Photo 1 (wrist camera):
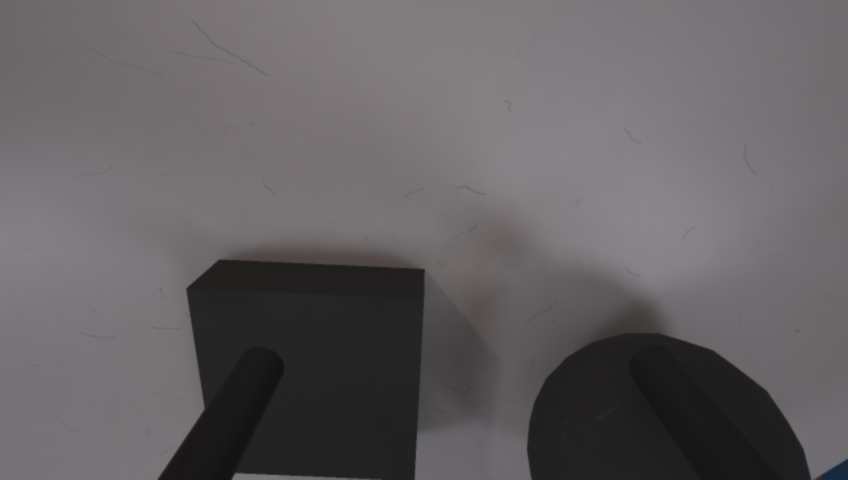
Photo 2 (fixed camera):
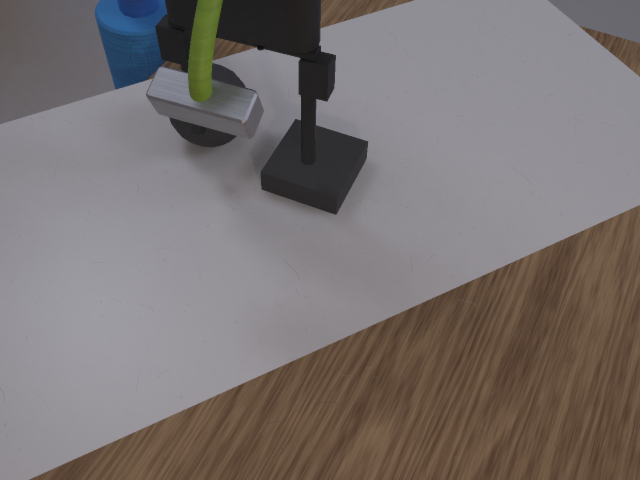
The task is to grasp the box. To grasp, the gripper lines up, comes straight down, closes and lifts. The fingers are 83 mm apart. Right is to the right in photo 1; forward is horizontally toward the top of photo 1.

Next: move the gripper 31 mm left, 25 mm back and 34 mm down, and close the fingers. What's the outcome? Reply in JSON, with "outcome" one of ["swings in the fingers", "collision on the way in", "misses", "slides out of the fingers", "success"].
{"outcome": "collision on the way in"}

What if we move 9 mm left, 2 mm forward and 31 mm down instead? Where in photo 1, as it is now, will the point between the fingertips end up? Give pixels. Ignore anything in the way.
[419, 296]

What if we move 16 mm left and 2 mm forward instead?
[390, 354]
